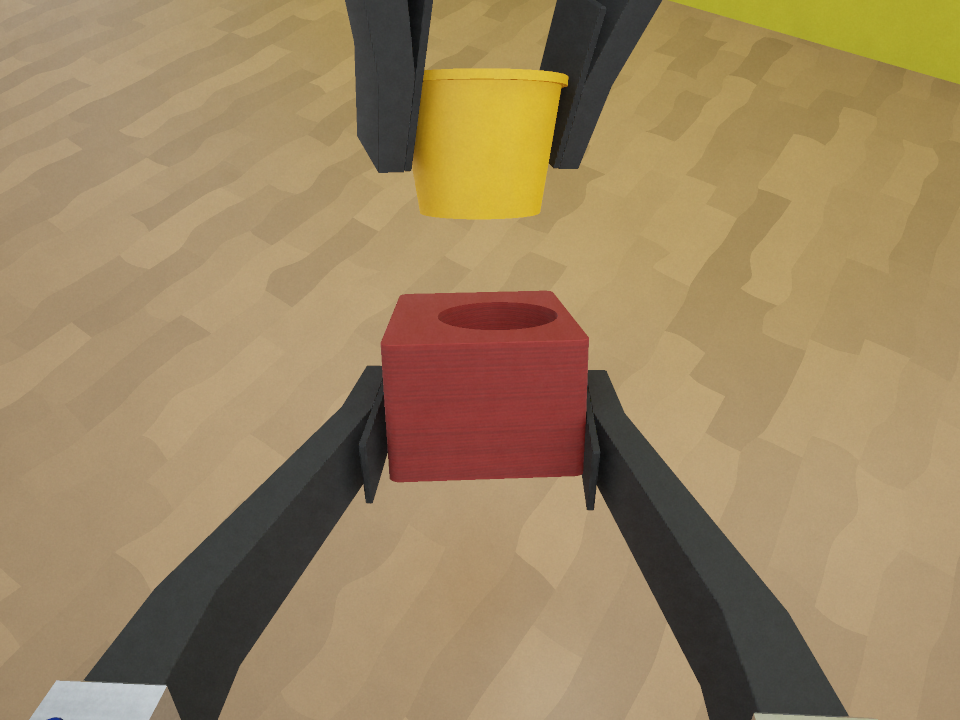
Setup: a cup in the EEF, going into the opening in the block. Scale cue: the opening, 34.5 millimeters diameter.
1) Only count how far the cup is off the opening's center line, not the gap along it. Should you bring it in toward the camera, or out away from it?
Out away from it

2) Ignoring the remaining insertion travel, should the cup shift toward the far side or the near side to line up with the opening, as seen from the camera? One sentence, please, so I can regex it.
It should shift toward the far side.

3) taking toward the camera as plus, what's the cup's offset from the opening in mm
+8.1 mm

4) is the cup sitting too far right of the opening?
no

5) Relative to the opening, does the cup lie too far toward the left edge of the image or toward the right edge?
It lies too far toward the left edge.

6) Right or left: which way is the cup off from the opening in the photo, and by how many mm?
Left, 4.5 mm

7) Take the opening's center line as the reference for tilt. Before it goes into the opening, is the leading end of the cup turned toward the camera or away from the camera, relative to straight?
away

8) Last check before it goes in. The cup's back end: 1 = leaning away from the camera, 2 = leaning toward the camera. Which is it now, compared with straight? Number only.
2

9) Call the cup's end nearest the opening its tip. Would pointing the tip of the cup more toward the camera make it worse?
No
